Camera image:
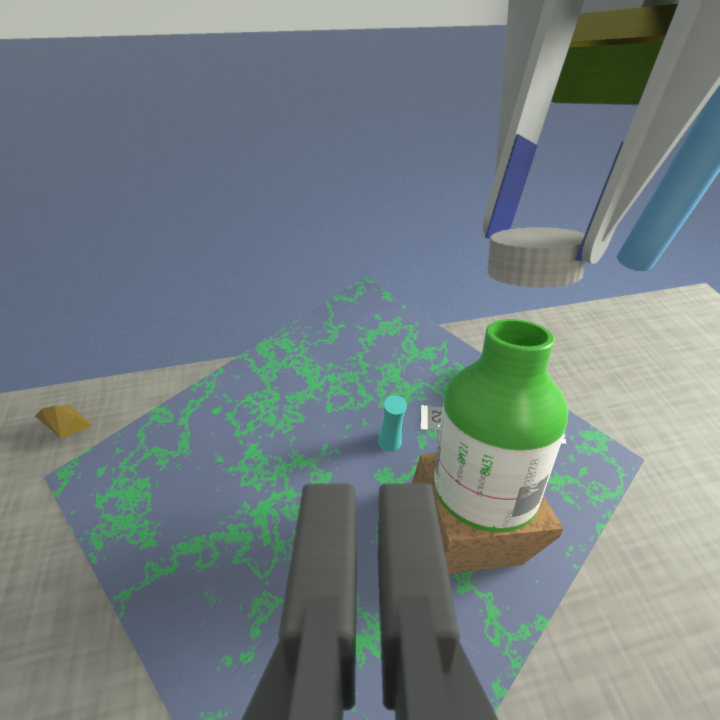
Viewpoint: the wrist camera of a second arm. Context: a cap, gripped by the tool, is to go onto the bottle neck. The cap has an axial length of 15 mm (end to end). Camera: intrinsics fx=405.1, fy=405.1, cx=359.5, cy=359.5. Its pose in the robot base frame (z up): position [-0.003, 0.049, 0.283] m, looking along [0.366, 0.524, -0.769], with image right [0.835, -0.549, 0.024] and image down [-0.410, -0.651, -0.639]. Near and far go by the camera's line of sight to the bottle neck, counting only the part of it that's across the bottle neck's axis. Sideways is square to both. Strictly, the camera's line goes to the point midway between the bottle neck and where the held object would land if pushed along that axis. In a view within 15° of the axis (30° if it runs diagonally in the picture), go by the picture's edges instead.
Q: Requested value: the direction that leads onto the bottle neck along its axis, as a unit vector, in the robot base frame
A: [-0.14, -0.28, -0.95]
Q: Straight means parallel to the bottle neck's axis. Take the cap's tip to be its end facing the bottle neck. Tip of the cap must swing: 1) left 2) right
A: 1
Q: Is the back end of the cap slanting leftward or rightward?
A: It slants leftward.
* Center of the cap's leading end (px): [533, 273]
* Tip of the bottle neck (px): [519, 332]
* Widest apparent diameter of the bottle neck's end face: 66 px
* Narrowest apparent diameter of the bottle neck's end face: 28 px
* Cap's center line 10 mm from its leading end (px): [536, 248]
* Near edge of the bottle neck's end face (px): [516, 347]
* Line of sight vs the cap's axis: 73°
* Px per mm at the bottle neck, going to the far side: 1.0
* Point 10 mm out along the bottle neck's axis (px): [524, 312]
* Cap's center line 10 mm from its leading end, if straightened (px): [538, 248]
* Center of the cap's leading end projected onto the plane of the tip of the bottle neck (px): [519, 333]
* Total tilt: 5°
